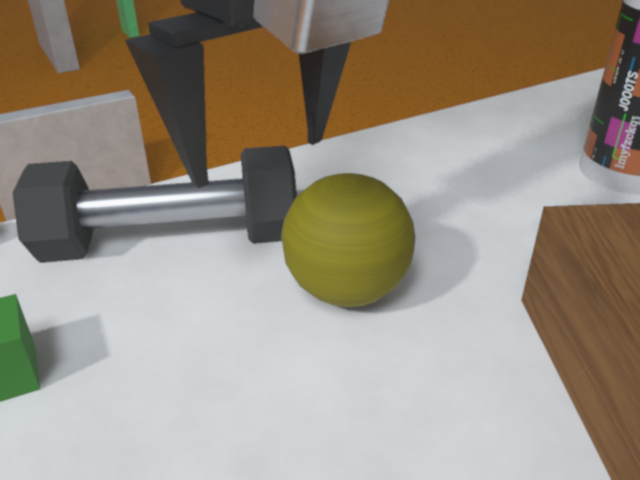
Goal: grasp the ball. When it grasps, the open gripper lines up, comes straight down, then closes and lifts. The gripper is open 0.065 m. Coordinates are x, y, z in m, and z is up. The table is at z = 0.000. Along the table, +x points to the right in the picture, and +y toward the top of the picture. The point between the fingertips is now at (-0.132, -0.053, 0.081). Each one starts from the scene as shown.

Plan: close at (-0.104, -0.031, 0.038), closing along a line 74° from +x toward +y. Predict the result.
A finger hits the ball on the way in.

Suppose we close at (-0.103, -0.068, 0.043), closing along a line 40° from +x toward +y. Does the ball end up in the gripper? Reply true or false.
false

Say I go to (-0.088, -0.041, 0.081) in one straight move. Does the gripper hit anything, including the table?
No
